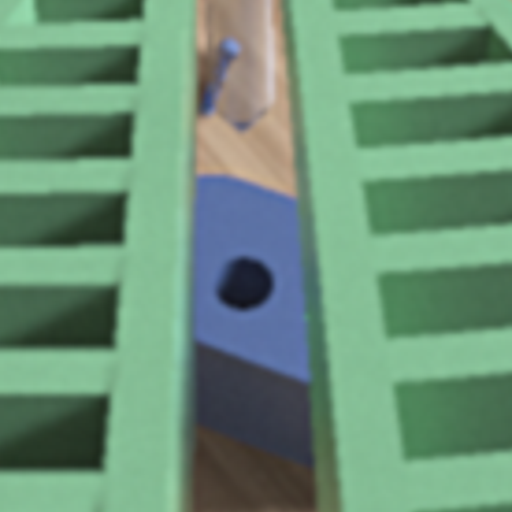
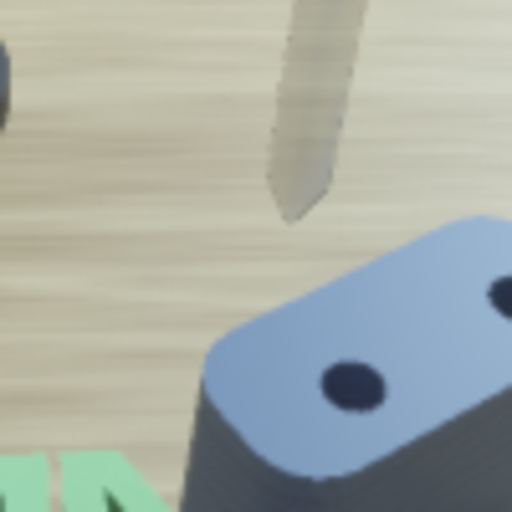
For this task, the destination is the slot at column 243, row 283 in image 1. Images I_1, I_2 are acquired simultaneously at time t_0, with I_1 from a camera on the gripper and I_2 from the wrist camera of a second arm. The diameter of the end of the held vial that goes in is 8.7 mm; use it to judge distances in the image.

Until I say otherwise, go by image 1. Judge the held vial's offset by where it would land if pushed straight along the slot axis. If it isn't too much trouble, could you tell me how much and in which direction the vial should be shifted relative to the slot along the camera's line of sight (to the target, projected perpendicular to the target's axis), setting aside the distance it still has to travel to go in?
14 mm toward the camera
